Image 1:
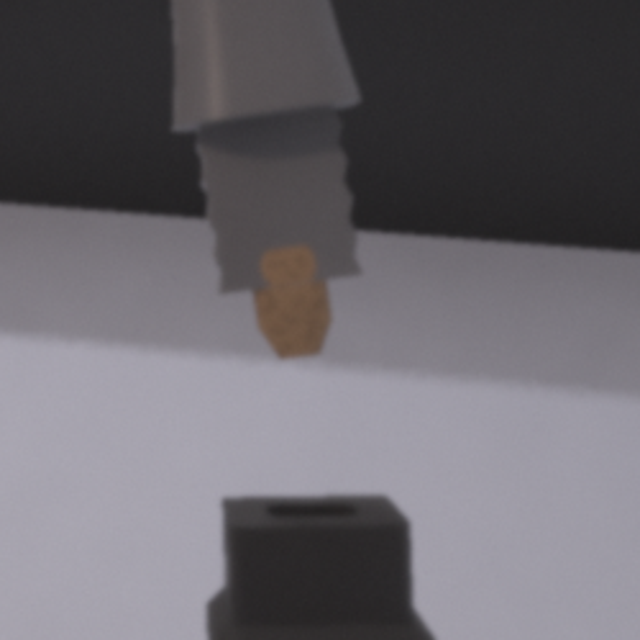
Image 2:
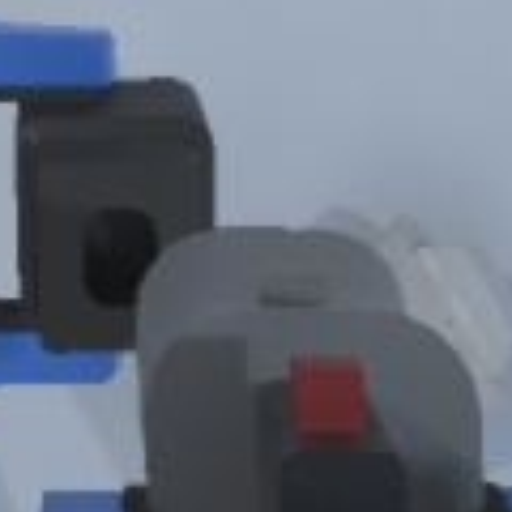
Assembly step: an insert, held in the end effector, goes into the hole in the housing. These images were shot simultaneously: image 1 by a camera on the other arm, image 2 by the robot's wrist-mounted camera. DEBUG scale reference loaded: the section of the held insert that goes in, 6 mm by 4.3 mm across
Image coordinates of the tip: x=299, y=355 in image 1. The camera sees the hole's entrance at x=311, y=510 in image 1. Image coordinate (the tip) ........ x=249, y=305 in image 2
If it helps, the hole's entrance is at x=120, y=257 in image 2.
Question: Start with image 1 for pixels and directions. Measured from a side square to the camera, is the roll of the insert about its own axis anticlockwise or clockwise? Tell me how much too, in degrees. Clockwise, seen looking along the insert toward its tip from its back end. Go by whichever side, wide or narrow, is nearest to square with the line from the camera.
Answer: Anticlockwise, 5 degrees

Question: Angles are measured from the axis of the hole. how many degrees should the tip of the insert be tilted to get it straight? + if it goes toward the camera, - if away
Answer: +2°

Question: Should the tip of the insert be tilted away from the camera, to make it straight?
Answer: No

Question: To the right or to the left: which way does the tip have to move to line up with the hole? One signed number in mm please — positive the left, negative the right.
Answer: -0.6

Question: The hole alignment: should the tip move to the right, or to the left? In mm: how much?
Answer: Right, 0.6 mm

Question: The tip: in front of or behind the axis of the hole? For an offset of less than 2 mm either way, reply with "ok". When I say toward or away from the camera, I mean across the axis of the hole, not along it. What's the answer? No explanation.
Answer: Behind

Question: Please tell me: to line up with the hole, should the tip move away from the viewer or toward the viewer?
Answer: Toward

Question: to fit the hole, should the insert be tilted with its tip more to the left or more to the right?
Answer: left

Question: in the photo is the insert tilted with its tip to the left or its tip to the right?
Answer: right
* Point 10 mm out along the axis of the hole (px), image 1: x=307, y=377
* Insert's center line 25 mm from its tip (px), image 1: x=255, y=54
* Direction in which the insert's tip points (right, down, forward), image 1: [0.14, 0.99, -0.03]
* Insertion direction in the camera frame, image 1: [0.02, 1.00, -0.05]
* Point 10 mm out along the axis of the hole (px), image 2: x=126, y=299
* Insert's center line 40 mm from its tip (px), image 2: x=303, y=452
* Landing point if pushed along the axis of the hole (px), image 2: x=235, y=259
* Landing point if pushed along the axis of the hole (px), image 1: x=303, y=490
